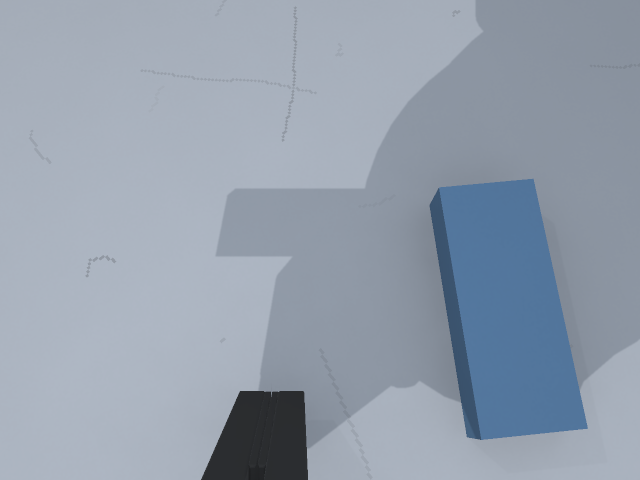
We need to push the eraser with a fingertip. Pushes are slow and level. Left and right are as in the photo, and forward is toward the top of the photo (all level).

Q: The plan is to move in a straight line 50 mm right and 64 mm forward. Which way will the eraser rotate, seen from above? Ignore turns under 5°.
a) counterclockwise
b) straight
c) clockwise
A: c

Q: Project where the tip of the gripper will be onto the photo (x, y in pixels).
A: [480, 155]

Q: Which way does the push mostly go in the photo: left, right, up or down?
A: up

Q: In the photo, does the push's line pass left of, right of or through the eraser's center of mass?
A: Left of it
